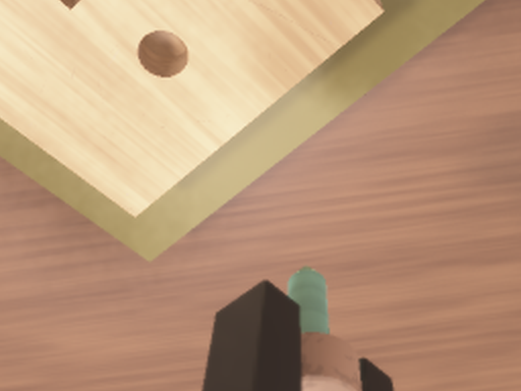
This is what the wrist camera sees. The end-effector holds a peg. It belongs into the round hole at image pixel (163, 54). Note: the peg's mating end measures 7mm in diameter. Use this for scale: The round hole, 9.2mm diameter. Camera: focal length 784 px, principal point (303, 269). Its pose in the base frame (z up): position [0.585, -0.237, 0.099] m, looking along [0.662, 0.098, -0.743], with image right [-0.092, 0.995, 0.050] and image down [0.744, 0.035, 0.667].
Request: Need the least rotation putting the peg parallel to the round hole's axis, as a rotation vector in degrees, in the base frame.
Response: [-1, 0, 0]
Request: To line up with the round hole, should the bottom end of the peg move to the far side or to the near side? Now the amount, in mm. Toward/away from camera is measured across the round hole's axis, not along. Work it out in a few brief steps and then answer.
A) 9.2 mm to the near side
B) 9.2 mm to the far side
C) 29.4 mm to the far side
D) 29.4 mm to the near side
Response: Leading end at (306, 269), round hole at (163, 54)
Gap along the axis ≈ 24.9 mm
Pushed straight in, it lands at (300, 190)
Its miss has a component of 129.3 px to the far side
Scale that way ≈ 4.4 px/mm
Offset = 129.3 / 4.4 = 29.4 mm
=> D
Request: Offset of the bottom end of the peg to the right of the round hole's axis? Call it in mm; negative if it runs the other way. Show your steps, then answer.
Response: Leading end at (306, 269), round hole at (163, 54)
Gap along the axis ≈ 24.9 mm
Pushed straight in, it lands at (300, 190)
Its miss has a component of 139.7 px right
Scale that way ≈ 5.1 px/mm
Offset = 139.7 / 5.1 = 27.4 mm
=> 27.4
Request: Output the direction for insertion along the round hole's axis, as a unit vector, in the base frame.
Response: [0.00, 0.00, -1.00]
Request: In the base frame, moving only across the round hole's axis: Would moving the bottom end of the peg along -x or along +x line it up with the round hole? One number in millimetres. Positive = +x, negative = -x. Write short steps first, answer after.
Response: Move right ≈ -27.4 mm, along [-0.01, 1.00, 0.00]
Move to the far side ≈ -29.4 mm, along [1.00, 0.01, 0.00]
x: -27.4 × -0.01 + -29.4 × 1.0 = -29.1 mm
=> -29.1
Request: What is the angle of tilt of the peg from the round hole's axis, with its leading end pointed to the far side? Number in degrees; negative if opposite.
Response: 0
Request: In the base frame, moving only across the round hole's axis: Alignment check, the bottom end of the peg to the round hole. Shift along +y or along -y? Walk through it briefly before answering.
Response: Move right ≈ -27.4 mm, along [-0.01, 1.00, 0.00]
Move to the far side ≈ -29.4 mm, along [1.00, 0.01, 0.00]
y: -27.4 × 1.0 + -29.4 × 0.01 = -27.7 mm
=> -y
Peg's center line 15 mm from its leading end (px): (308, 326)
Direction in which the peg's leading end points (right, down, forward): [-0.03, -0.66, 0.75]
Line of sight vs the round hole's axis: 27 degrees
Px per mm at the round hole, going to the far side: 5.1
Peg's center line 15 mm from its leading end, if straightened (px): (310, 326)
